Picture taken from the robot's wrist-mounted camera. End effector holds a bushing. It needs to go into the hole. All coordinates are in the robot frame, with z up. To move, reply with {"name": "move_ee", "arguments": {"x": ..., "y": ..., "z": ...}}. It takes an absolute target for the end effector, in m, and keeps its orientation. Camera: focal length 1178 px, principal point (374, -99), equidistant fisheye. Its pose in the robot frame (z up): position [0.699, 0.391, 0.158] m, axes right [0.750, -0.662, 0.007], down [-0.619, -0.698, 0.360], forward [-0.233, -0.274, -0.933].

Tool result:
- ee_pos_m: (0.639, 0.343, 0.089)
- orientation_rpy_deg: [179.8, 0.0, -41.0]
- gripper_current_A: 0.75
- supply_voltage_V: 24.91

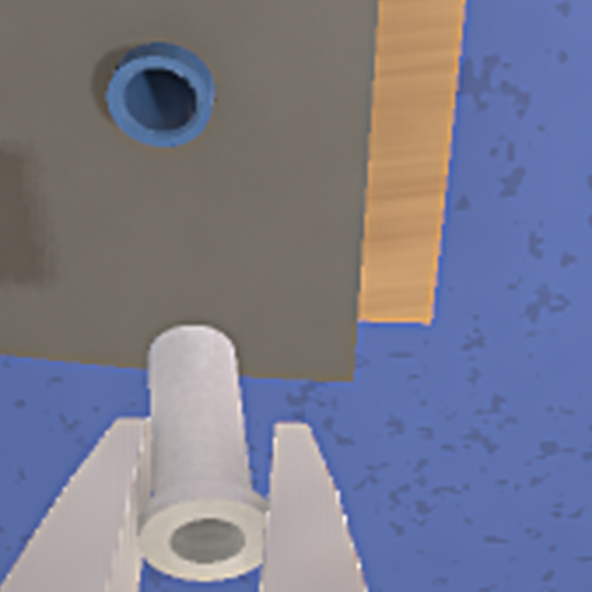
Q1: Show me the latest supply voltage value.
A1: 24.91 V

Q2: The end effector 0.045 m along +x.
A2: {"name": "move_ee", "arguments": {"x": 0.684, "y": 0.343, "z": 0.089}}
